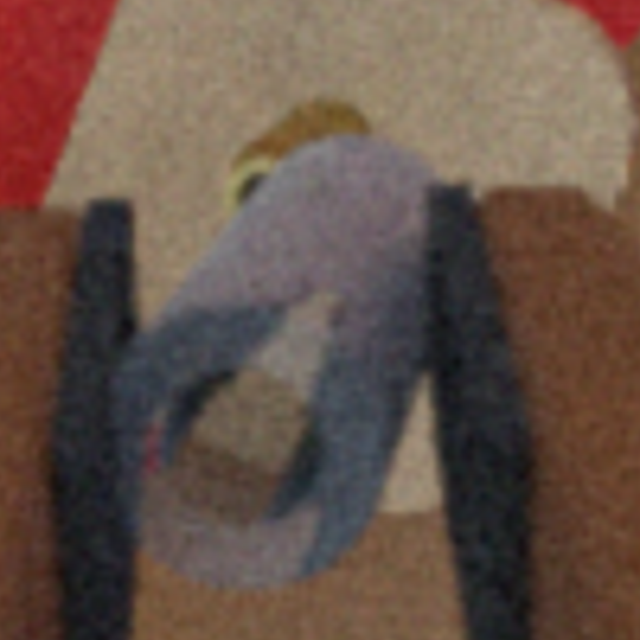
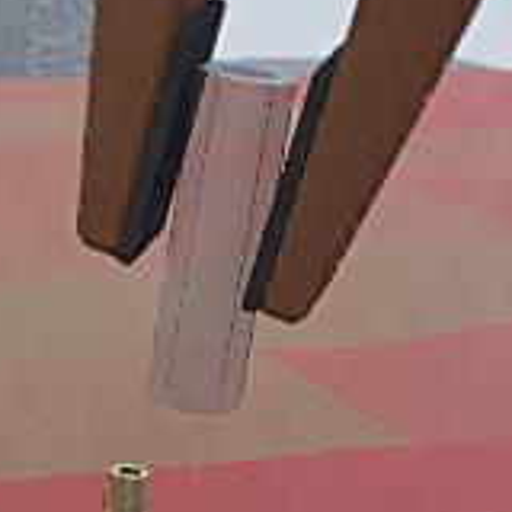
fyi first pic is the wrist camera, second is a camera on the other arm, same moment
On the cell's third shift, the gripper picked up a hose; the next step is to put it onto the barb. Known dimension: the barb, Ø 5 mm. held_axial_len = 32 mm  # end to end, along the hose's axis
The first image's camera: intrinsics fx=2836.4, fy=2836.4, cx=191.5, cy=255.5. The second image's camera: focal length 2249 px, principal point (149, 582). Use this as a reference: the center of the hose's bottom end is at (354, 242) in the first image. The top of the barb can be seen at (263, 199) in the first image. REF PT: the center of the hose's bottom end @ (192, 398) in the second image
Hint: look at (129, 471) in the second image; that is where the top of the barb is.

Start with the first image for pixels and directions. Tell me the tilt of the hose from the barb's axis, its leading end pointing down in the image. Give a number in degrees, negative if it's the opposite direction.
-0.6

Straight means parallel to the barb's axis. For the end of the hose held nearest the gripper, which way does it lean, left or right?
right

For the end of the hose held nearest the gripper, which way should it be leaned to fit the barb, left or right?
left

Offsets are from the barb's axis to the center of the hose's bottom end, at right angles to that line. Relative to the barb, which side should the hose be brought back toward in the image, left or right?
Left

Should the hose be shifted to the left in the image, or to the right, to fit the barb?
It should be shifted to the left.
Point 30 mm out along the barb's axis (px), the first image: (91, 345)
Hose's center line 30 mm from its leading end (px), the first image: (251, 429)
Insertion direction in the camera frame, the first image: [0.23, -0.19, 0.95]
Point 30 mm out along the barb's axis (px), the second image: (156, 175)
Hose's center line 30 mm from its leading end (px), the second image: (243, 96)
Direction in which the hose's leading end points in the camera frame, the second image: [-0.15, 0.91, 0.39]
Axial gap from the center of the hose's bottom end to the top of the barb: 8.7 mm
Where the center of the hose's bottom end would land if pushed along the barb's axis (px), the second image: (183, 482)
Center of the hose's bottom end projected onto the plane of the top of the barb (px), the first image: (388, 206)
